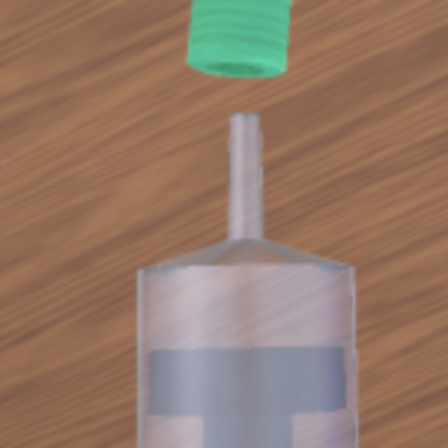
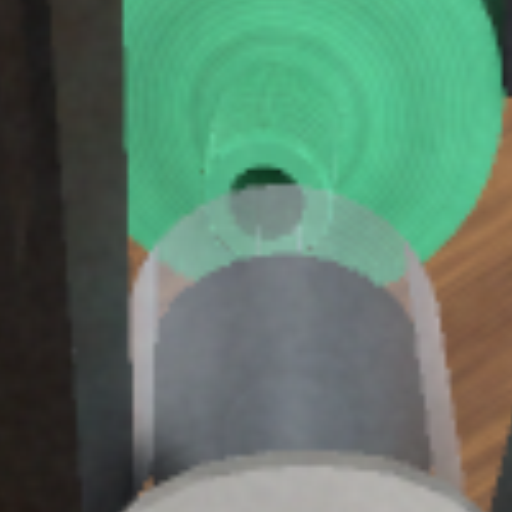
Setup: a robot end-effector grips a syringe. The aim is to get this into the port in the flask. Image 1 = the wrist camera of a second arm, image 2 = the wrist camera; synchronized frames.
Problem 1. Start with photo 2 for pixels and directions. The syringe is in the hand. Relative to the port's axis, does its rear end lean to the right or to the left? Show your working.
Tip at (278, 233)
30 mm back along its center line: (290, 439)
If it were straight, that would be at (248, 435)
The difference has a component of 42.0 px to the right
At about 15.31 px/mm, that's 42.0 / 15.31 = 2.7 mm
Its rear end leans asin(2.7 / 30) = 5° that way, so its tip points to the left
Final answer: right
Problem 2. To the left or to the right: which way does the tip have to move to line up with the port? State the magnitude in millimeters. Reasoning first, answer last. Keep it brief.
Tip at (278, 233), port at (265, 203)
Gap along the axis ≈ 4.7 mm
Pushed straight in, it lands at (283, 205)
Its miss has a component of 17.3 px to the right
Scale that way ≈ 13.31 px/mm
Offset = 17.3 / 13.31 = 1.3 mm
Final answer: 1.3 mm left
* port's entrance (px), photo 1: (236, 69)
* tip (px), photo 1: (244, 115)
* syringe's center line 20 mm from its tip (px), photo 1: (246, 313)
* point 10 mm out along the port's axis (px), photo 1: (227, 165)
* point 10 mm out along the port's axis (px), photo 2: (256, 263)
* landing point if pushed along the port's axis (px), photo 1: (248, 70)
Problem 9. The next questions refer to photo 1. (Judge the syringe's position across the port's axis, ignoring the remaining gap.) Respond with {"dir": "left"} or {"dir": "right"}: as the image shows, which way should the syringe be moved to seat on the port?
{"dir": "left"}
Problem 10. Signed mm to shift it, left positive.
1.3 mm
